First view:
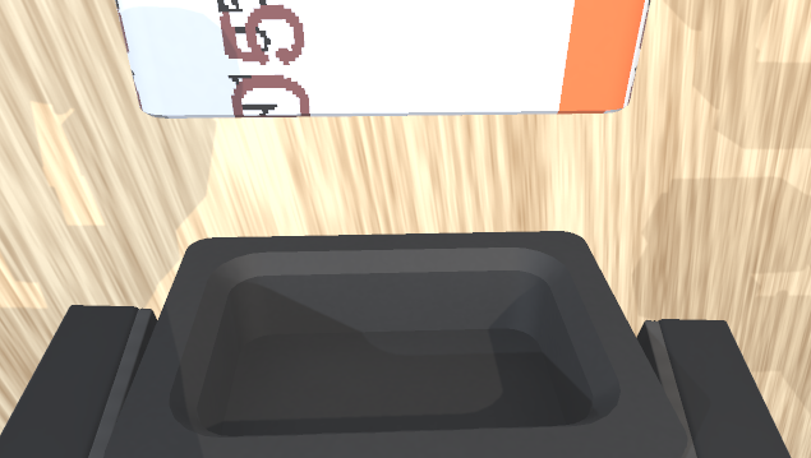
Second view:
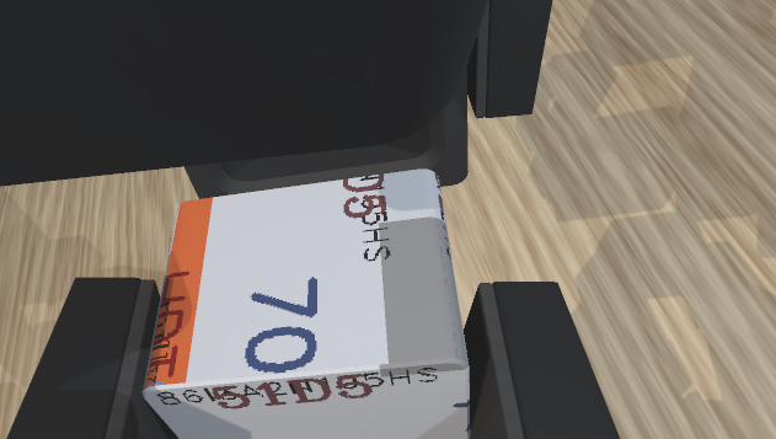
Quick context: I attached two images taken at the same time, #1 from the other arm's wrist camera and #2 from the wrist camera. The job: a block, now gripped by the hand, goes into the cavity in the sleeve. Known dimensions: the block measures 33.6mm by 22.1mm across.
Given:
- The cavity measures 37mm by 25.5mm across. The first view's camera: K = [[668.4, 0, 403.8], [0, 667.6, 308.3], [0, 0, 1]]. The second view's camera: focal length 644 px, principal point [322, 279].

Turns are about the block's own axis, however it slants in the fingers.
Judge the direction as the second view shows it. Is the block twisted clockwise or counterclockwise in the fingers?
Counterclockwise
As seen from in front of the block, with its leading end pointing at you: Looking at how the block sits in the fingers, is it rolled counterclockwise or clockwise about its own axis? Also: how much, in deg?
11 degrees clockwise
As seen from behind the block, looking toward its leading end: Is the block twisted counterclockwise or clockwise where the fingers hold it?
Counterclockwise
